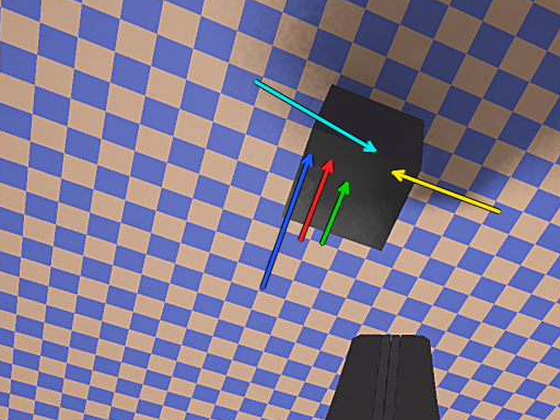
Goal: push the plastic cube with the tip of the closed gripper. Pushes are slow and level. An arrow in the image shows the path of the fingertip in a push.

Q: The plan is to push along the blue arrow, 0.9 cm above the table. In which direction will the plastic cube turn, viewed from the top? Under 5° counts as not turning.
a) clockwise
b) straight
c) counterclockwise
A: a
